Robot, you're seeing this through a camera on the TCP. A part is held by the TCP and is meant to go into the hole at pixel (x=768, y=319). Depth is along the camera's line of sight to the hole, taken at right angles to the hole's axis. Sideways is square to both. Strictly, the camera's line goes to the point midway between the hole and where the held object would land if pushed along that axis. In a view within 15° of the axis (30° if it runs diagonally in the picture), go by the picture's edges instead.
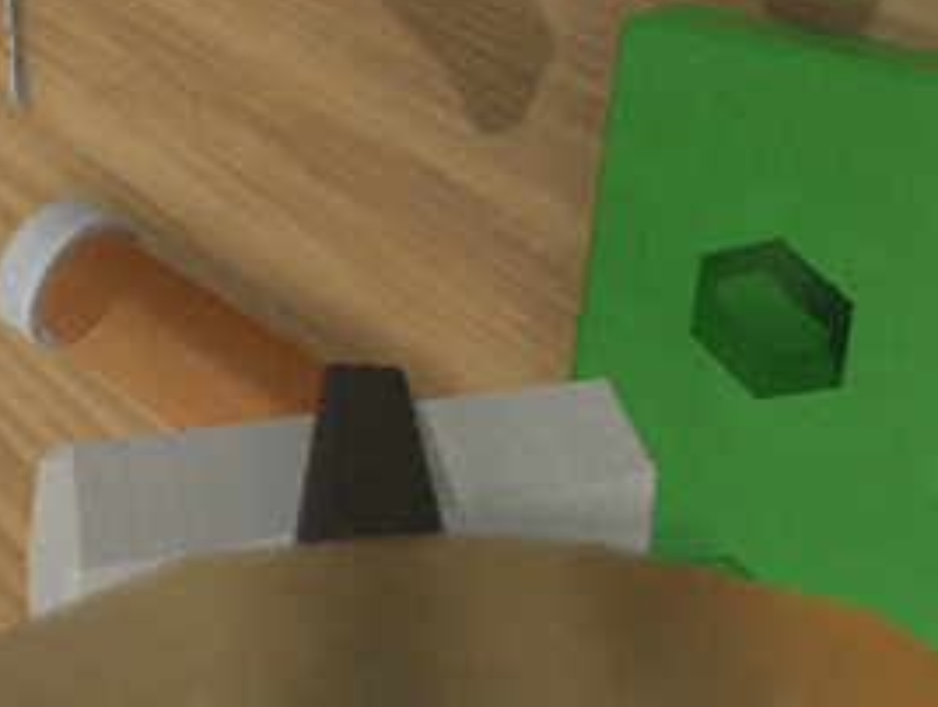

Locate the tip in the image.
x=601, y=471
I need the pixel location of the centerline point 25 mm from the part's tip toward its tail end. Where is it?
x=446, y=497
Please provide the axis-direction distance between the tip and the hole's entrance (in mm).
35.2
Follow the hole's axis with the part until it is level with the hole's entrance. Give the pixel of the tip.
x=668, y=373
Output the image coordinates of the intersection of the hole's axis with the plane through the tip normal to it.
x=719, y=411
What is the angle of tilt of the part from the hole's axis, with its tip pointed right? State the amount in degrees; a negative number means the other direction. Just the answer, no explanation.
31.3
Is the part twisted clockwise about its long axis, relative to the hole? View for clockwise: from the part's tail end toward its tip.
No
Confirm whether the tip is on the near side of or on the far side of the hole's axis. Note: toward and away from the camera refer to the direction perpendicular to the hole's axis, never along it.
Far side
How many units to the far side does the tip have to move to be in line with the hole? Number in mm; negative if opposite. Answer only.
-18.4
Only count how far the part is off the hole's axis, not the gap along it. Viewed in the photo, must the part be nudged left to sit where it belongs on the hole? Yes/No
No
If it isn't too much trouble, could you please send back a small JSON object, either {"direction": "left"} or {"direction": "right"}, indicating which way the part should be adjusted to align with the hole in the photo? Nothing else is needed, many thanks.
{"direction": "right"}
